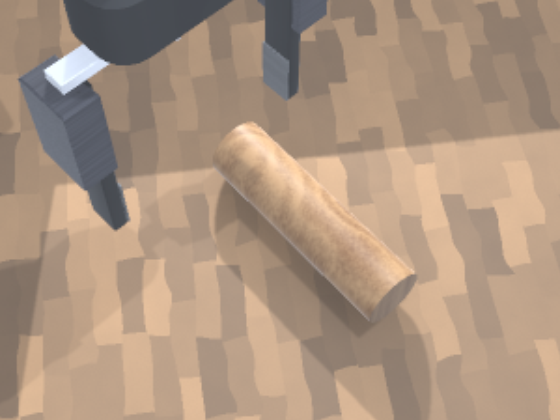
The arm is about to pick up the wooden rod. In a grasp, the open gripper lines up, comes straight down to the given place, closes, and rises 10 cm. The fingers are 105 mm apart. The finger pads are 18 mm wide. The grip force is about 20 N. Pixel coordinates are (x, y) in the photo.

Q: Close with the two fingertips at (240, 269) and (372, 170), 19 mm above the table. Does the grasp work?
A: Yes
